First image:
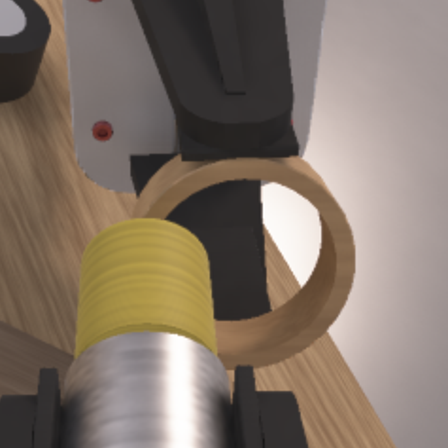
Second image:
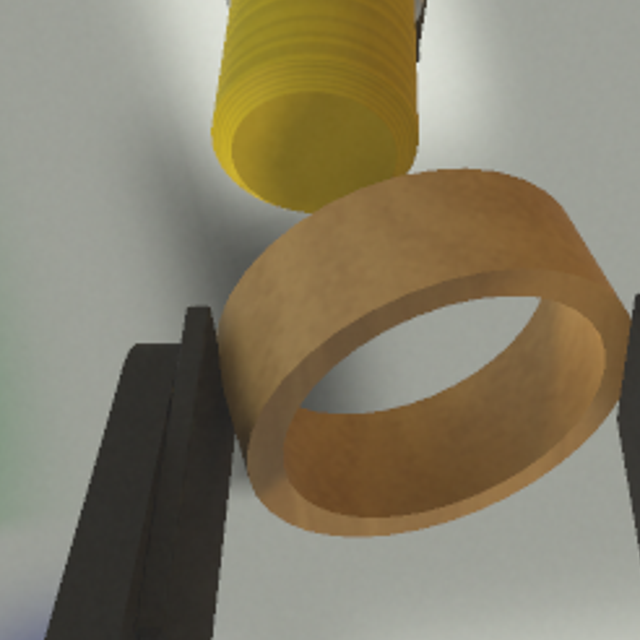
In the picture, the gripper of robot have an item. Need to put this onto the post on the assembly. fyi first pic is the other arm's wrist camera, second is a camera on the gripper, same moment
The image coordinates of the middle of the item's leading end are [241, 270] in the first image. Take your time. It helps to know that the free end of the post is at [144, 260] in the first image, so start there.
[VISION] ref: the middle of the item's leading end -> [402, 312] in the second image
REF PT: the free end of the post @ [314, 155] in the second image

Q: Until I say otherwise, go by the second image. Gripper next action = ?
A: Swing the item's back end 18° left, pivoting on its leading end. Move the item 8.5 mm left and 14.8 mm to the near side. Then guide it straight on.
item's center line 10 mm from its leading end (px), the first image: [234, 247]
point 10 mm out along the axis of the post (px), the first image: [143, 219]
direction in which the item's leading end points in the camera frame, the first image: [-0.01, 0.42, -0.91]
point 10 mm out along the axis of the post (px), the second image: [309, 236]
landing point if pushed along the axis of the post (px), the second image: [402, 267]
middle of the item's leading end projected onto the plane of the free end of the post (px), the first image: [244, 295]

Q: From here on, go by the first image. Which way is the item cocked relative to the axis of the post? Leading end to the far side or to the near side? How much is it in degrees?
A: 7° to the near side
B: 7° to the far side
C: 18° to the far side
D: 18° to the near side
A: D
